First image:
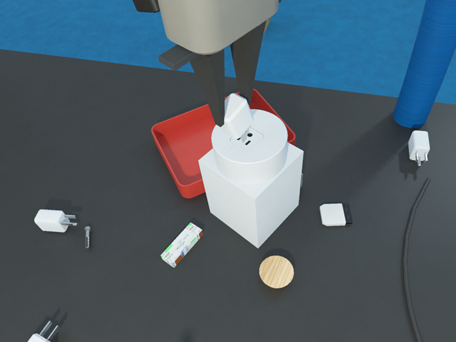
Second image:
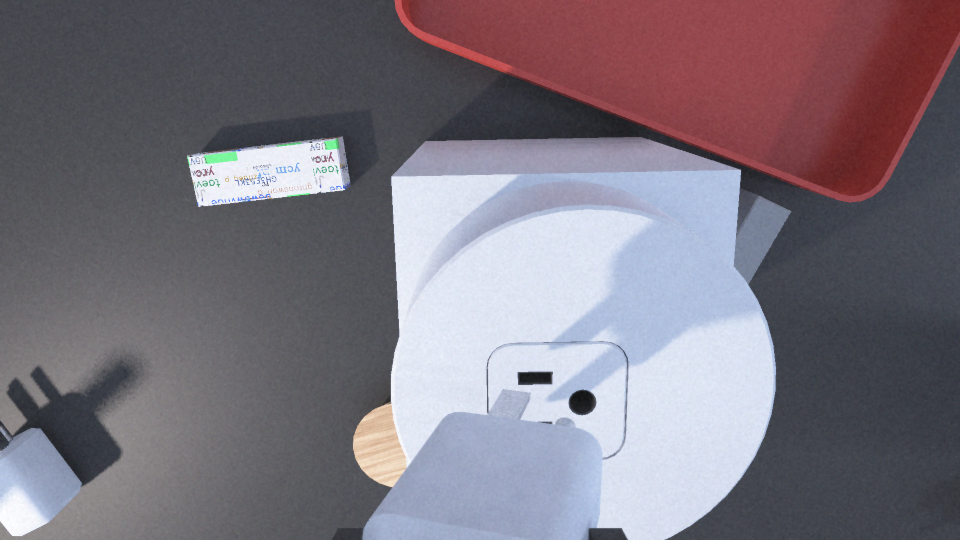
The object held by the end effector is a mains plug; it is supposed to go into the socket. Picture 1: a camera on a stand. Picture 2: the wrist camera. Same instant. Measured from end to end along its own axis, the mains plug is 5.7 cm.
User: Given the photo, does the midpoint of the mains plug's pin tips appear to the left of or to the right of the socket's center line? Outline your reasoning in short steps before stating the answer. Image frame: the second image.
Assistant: Tip at (539, 422), socket at (557, 403)
Gap along the axis ≈ 9.2 mm
Pushed straight in, it lands at (536, 403)
Its miss has a component of 20.9 px to the left
Scale that way ≈ 4.3 px/mm
Offset = 20.9 / 4.3 = 4.9 mm
Answer: Left
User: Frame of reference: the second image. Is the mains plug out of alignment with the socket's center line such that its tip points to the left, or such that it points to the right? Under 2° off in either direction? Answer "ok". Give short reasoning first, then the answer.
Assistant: Tip at (539, 422)
30 mm back along its center line: (505, 499)
If it were straight, that would be at (553, 501)
The difference has a component of 46.7 px to the left
At about 5.57 px/mm, that's 46.7 / 5.57 = 8.4 mm
Its back end leans asin(8.4 / 30) = 16° that way, so its tip points to the right
Answer: Right
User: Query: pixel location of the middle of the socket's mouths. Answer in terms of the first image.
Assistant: (246, 137)
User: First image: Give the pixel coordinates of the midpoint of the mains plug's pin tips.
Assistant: (243, 134)
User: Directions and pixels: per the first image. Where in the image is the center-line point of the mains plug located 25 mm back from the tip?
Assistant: (237, 122)
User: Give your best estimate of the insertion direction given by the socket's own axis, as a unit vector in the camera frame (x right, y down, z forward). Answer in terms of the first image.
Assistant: [0.09, 0.63, 0.77]
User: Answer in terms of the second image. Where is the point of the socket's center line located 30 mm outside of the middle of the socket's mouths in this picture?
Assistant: (574, 472)
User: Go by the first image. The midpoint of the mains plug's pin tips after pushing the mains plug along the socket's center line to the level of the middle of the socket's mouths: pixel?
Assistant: (243, 140)
